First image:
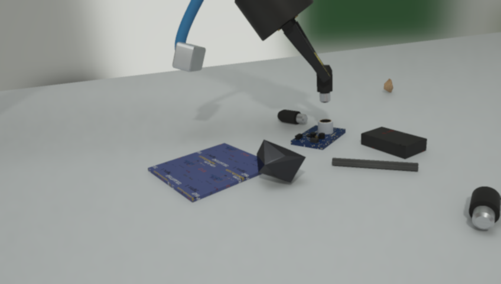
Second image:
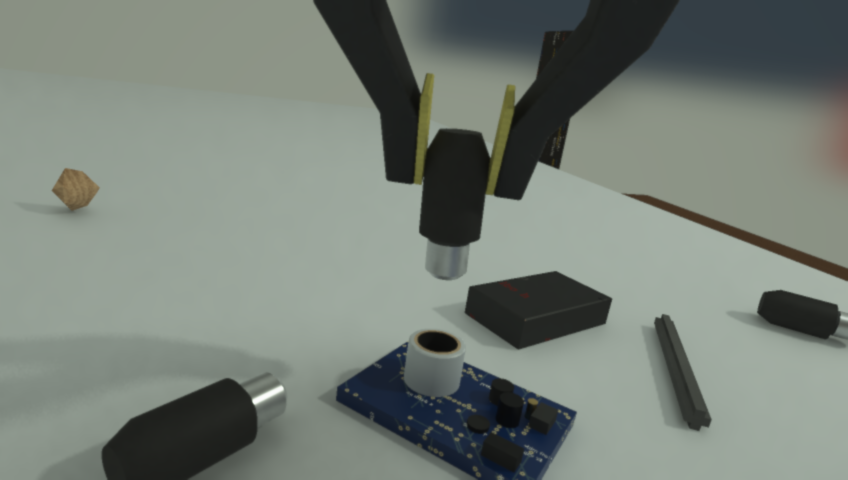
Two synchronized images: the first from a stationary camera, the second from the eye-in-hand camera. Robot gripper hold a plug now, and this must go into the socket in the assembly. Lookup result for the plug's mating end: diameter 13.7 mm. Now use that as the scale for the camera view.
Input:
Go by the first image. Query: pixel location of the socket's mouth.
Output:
(325, 120)
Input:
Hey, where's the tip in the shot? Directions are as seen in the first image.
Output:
(325, 102)
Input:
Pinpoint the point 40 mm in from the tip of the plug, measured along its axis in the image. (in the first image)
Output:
(324, 70)
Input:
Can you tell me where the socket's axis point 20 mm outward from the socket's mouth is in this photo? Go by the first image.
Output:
(325, 105)
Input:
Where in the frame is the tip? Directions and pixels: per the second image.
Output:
(445, 274)
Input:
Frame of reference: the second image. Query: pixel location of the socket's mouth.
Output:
(437, 341)
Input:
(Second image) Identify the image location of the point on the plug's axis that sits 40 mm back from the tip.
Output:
(458, 151)
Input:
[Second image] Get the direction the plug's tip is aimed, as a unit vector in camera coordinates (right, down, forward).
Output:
[-0.09, 0.95, 0.31]
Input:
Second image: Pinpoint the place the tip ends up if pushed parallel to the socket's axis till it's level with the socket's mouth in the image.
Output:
(434, 341)
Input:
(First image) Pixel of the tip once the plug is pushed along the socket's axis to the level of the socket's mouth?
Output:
(325, 120)
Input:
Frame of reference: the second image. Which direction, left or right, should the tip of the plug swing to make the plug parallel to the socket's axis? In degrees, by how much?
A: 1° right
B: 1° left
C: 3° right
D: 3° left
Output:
D
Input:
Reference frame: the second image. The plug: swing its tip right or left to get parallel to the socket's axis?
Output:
Left
